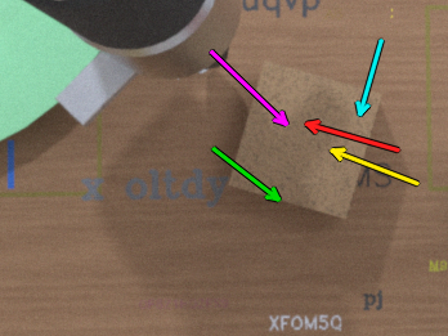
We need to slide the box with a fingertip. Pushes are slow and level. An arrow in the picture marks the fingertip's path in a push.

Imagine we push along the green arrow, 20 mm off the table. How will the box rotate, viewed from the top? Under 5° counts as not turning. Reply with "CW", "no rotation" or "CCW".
CCW
